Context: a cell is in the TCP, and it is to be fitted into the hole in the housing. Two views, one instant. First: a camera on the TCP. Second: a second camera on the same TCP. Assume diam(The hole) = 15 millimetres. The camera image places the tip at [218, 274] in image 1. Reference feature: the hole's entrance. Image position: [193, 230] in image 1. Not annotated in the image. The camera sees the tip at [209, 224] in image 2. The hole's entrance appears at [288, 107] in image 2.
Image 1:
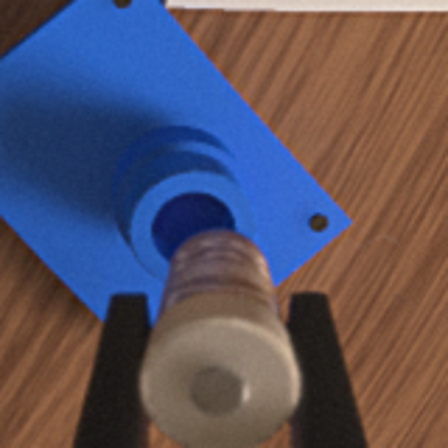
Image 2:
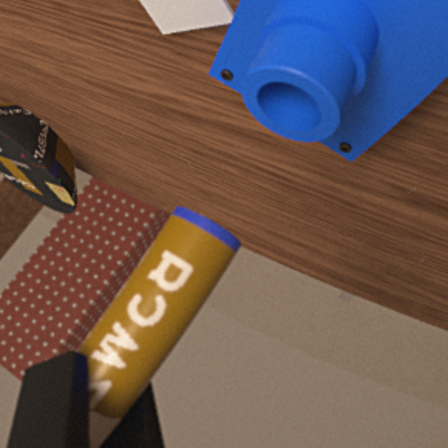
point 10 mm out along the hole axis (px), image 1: [201, 250]
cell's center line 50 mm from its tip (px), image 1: [219, 388]
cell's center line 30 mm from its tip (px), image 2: [119, 358]
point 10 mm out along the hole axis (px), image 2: [270, 143]
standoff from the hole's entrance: 30.2 mm
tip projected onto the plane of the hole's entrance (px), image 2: [274, 108]
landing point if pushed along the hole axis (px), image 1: [193, 211]
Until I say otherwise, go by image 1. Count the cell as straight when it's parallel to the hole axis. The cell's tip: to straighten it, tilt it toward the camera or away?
Toward, by 12°.
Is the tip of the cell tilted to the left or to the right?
The tip is tilted to the right.
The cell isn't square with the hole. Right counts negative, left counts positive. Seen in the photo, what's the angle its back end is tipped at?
5°
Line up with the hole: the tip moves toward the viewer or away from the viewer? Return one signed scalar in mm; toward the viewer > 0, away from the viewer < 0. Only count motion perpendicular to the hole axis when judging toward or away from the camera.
-3.5
